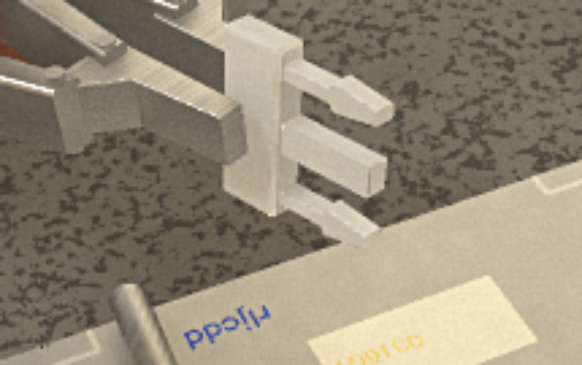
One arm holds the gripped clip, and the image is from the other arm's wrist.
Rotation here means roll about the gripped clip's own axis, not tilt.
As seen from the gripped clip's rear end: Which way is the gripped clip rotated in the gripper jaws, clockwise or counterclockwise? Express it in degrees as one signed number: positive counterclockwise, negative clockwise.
11.6

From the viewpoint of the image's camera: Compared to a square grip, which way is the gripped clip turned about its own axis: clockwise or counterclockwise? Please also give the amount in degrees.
clockwise, 11.6°

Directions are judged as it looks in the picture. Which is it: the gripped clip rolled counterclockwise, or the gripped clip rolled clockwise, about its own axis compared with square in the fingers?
clockwise

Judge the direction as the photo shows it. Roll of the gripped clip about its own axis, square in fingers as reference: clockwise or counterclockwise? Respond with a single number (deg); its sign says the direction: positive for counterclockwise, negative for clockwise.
-11.6
